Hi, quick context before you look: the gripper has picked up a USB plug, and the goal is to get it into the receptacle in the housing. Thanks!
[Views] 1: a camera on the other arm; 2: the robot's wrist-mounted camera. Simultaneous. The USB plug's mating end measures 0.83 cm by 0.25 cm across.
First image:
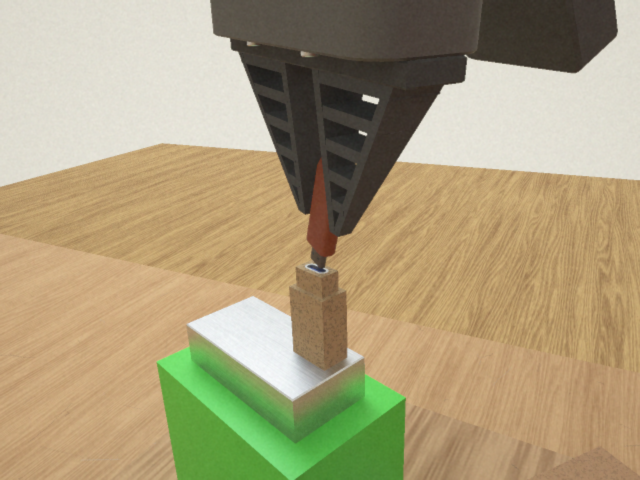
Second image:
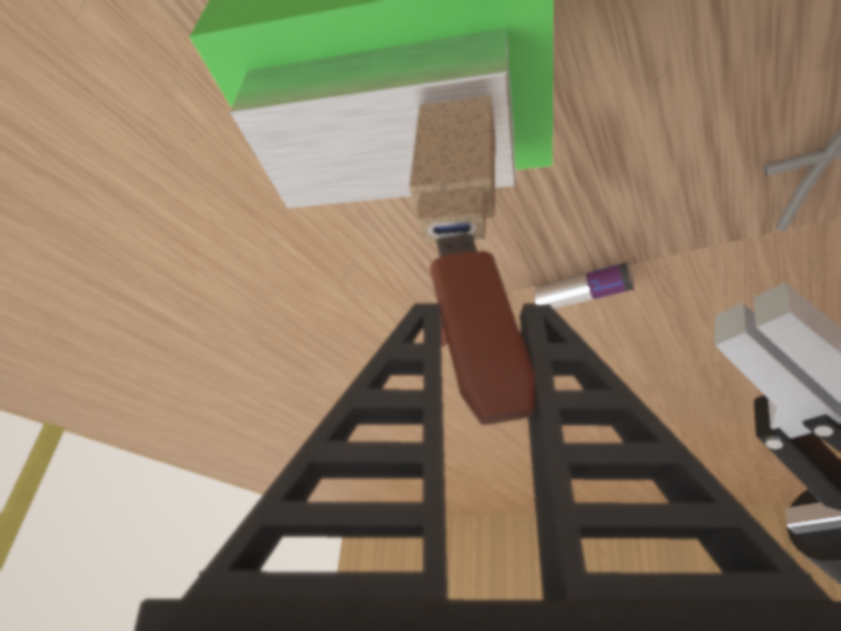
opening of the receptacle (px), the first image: (316, 268)
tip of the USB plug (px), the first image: (317, 262)
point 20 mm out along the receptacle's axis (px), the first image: (314, 216)
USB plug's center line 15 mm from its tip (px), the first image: (323, 227)
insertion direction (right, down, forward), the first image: [0.04, 0.93, 0.37]
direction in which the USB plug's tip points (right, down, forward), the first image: [-0.14, 0.83, 0.54]
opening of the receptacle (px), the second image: (451, 229)
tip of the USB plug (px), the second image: (454, 238)
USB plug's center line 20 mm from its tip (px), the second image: (475, 312)
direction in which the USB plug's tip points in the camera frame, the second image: [-0.18, -0.81, 0.56]
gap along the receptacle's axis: 3 mm
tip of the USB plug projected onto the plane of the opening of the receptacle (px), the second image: (454, 229)
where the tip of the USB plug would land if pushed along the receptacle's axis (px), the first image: (317, 269)
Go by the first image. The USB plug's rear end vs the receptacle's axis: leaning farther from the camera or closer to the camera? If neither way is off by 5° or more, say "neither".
closer
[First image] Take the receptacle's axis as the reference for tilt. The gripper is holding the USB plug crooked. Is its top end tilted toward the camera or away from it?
toward
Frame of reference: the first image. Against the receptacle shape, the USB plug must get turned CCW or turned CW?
CCW
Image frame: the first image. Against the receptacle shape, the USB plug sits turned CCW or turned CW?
CW
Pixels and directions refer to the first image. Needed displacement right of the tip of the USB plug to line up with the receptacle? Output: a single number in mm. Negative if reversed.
0
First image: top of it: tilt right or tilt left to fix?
left
